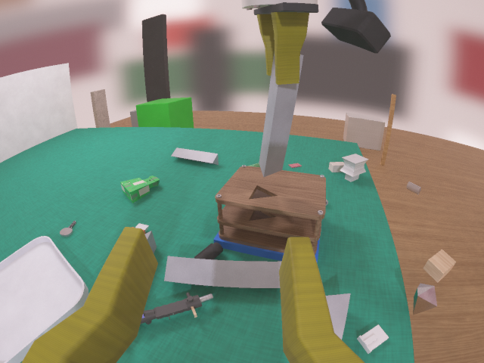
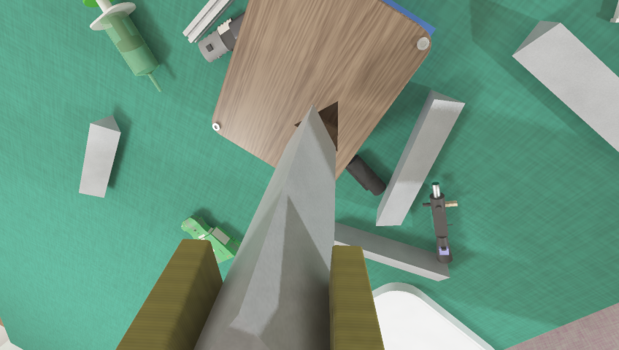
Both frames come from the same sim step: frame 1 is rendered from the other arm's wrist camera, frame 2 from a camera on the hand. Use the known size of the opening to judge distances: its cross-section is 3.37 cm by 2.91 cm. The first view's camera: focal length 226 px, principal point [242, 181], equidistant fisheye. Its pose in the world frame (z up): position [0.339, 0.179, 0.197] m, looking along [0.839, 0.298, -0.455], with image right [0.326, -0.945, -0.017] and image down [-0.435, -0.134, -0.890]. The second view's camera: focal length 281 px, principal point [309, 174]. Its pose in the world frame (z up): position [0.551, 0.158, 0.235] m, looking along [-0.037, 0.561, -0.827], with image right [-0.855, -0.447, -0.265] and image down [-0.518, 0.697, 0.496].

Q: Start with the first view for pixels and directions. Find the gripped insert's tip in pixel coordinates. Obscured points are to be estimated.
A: [268, 169]
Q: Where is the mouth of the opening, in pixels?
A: [261, 193]
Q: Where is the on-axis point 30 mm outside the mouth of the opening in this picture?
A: [261, 168]
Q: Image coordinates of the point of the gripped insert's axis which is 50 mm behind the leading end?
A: [275, 127]
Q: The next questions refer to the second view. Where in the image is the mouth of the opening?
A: [322, 126]
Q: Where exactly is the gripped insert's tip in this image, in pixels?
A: [311, 132]
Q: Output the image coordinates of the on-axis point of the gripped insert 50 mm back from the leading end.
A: [301, 173]
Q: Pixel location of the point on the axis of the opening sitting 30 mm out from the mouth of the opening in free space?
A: [310, 145]
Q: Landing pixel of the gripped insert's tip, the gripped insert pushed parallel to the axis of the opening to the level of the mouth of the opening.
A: [323, 115]
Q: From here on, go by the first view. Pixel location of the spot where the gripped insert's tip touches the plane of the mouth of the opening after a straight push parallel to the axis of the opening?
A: [267, 192]
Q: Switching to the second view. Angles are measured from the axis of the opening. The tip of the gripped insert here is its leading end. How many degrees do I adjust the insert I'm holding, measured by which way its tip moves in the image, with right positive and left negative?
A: 10°
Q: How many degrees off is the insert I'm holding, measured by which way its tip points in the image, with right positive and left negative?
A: -10°
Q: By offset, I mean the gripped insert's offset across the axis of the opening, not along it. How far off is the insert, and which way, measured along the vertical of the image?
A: 7.2 mm toward the top
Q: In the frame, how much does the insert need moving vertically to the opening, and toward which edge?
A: 7.2 mm, toward the bottom edge
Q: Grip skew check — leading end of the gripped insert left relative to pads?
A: no
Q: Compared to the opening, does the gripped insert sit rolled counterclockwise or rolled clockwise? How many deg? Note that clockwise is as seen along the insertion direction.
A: counterclockwise, 26°
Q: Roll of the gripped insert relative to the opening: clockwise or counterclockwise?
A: counterclockwise
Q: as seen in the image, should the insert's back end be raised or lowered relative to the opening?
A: it should be lowered.
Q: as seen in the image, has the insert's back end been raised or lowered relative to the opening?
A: it's been raised.
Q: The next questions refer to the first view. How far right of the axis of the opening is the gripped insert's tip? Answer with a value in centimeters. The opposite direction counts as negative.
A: 0.70
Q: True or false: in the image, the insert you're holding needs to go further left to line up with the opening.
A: True
